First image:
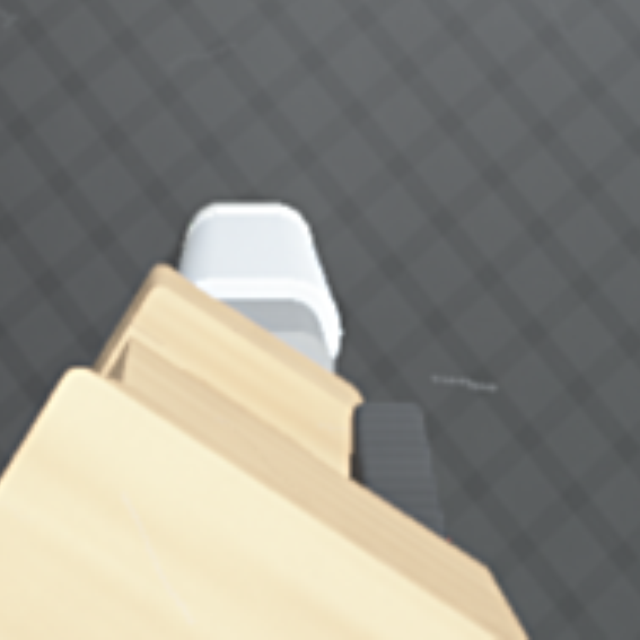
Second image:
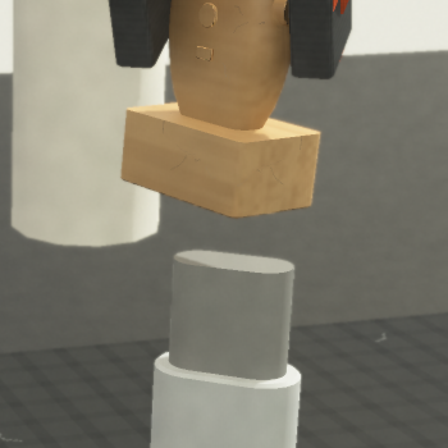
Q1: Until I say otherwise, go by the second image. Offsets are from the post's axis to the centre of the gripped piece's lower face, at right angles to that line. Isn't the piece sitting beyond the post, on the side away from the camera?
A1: Yes
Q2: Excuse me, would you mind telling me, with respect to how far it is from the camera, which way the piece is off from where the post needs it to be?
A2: Too far from the camera
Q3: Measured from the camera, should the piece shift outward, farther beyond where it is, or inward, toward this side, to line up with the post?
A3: Inward
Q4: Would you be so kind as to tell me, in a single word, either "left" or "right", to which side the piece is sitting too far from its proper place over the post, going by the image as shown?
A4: left
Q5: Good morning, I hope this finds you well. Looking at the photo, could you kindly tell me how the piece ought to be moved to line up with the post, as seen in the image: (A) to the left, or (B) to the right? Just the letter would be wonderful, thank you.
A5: B
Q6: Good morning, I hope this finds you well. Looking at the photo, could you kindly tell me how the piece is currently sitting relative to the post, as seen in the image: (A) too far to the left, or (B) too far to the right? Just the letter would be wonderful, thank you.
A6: A
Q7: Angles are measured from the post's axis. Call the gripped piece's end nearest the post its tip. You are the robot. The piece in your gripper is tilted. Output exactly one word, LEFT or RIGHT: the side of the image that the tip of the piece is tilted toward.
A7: LEFT
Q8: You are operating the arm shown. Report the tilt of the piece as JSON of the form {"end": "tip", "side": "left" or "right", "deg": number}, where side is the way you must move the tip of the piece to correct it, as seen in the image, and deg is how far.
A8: {"end": "tip", "side": "right", "deg": 3}
